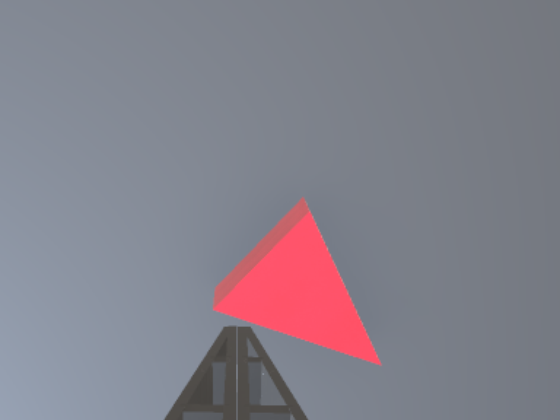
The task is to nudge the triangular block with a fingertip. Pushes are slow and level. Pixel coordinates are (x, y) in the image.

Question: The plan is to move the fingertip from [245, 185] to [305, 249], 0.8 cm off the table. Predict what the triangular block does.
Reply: It slides, and turns clockwise by about 25° (seen from above).
